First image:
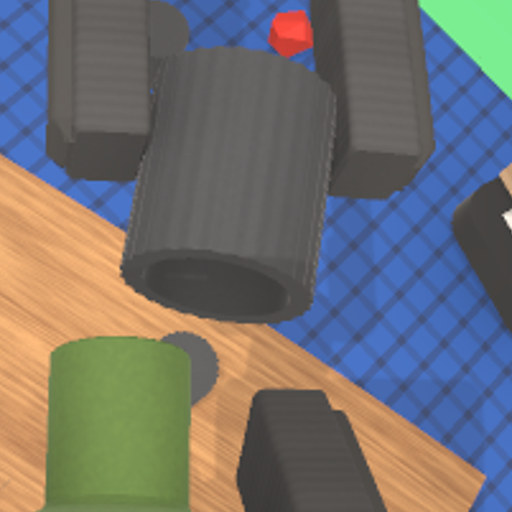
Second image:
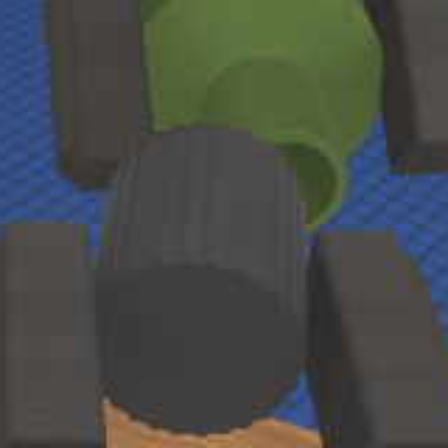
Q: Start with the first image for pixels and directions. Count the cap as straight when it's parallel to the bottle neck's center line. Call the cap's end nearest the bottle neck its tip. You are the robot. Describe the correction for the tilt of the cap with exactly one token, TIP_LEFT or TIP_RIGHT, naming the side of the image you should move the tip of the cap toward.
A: TIP_RIGHT
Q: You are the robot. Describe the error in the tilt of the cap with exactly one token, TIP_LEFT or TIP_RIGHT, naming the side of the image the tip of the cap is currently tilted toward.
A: TIP_LEFT
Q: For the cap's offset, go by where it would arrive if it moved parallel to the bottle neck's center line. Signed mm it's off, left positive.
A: -10.1 mm
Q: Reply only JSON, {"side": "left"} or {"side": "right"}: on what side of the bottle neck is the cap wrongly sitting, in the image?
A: {"side": "right"}
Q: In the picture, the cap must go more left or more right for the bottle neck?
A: More left
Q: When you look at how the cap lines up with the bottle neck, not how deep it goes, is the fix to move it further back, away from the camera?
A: Yes
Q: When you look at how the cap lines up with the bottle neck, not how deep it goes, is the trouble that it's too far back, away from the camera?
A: No
